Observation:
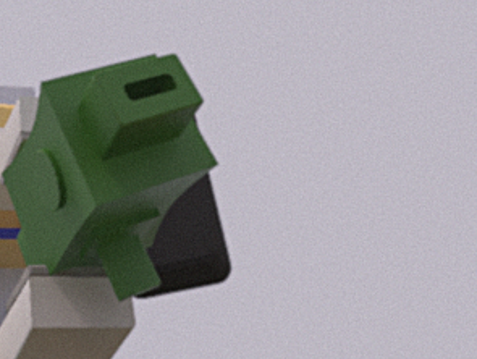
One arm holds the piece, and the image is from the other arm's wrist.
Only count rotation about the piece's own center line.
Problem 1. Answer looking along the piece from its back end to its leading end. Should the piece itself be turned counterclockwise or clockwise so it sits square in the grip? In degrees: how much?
19° counterclockwise

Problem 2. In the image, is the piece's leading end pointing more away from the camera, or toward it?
Toward

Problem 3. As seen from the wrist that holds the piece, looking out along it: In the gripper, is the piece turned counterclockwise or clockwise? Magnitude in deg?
19° clockwise

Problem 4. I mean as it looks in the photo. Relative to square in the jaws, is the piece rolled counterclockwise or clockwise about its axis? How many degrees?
19° counterclockwise

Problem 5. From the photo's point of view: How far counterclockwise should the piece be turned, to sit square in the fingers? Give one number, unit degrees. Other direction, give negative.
-19
